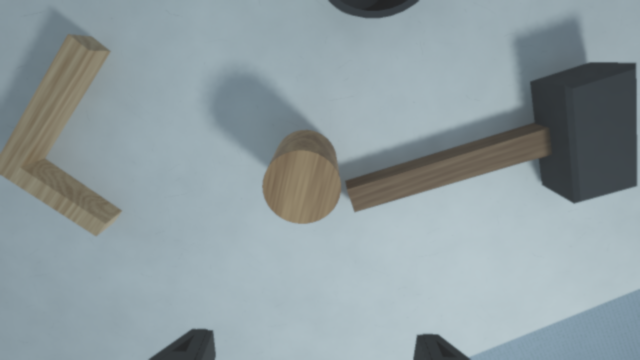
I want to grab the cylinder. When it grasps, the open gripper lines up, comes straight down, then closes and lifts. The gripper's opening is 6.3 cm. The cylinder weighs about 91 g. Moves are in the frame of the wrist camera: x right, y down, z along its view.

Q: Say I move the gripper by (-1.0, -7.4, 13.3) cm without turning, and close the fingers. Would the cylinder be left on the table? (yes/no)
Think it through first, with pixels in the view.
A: Open fingertips: (259, 147) and (347, 150)
Their height above the table: 4.7 cm
Way in: clear.
The fingers overlap it by 2.0 cm from their tips.
They meet a corner or a slope.
That's too steep for friction to hold.
Answer: yes

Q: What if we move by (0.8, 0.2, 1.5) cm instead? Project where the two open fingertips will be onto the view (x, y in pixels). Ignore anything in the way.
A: (250, 328) and (424, 332)

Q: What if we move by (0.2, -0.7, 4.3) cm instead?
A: (250, 279) and (392, 282)
